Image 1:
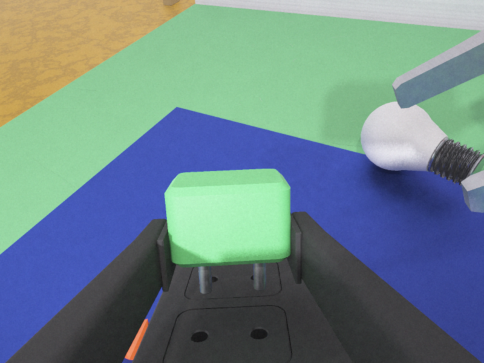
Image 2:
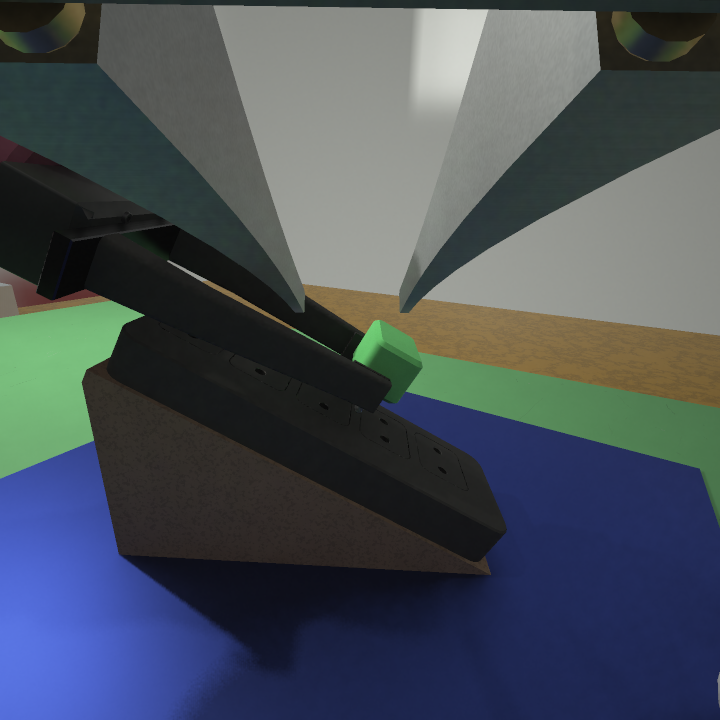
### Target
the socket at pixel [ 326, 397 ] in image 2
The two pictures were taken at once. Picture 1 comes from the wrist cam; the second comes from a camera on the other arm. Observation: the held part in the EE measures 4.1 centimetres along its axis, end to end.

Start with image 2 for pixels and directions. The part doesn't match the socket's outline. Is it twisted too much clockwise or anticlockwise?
anticlockwise
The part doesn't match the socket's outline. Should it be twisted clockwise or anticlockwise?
clockwise
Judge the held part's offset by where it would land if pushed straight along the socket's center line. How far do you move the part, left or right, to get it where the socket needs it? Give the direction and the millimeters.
14.8 mm left
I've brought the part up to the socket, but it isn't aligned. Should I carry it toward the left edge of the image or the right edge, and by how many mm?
The left edge, 14.8 mm
